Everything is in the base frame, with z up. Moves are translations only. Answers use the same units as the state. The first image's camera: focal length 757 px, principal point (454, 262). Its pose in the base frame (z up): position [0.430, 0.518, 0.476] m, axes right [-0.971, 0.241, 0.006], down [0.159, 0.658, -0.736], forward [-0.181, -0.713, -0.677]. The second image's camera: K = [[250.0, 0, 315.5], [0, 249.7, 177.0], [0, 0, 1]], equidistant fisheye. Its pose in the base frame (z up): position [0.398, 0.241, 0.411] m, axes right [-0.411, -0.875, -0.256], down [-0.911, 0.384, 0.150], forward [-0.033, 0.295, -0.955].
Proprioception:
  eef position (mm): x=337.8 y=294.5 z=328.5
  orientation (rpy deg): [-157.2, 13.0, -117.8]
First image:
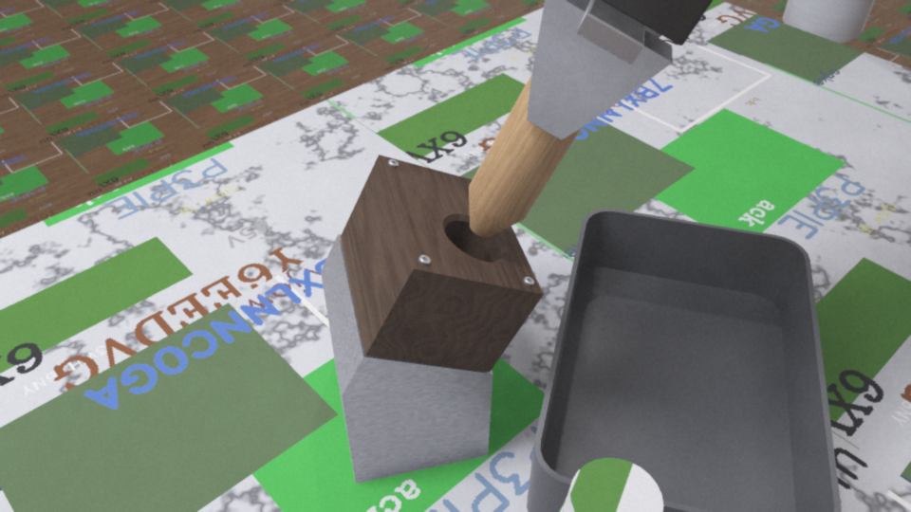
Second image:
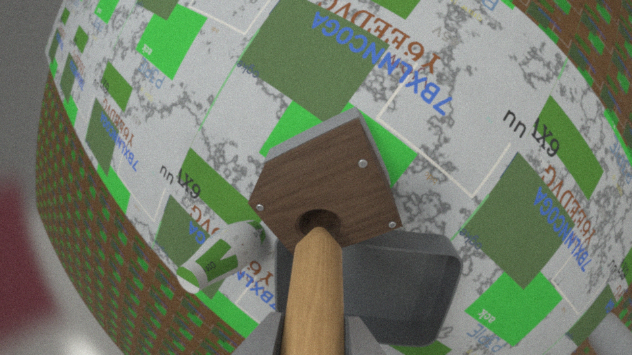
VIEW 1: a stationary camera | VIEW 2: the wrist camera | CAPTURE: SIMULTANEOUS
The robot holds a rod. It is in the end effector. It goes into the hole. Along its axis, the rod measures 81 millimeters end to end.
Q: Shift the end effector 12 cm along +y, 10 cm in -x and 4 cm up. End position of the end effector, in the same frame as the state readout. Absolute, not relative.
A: x=237.8 y=414.5 z=368.5
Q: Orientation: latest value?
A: [-157.2, 13.0, -117.8]
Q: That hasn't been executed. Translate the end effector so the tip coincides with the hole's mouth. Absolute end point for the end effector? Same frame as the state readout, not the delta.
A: x=339.6 y=294.5 z=324.9
